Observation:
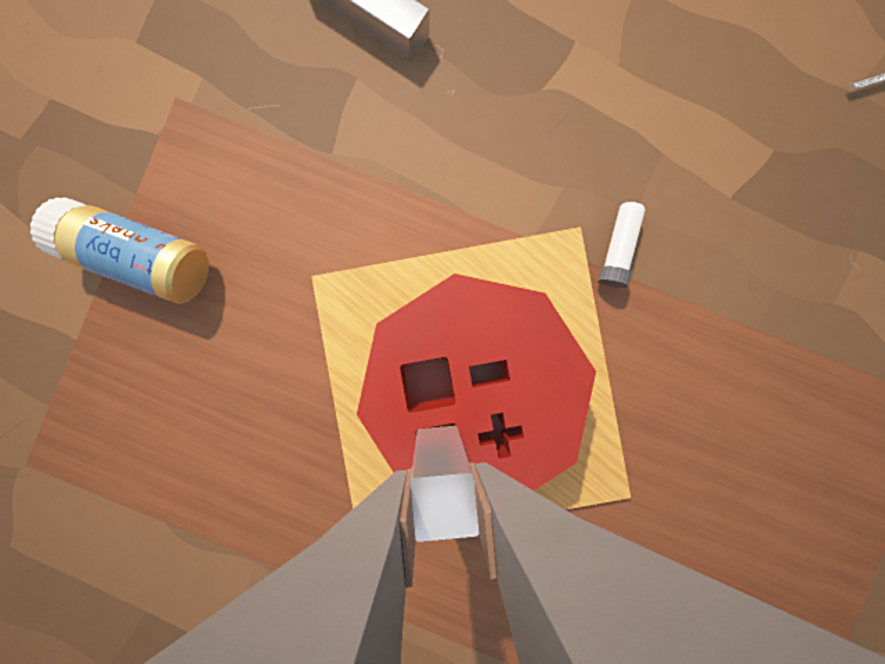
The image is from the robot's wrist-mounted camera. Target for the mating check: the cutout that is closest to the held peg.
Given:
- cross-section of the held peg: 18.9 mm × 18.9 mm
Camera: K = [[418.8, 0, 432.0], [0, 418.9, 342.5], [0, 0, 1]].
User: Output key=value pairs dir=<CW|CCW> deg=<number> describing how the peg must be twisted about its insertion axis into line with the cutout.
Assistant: dir=CCW deg=5
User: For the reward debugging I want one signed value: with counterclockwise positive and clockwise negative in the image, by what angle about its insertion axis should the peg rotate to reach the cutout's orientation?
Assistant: 5°
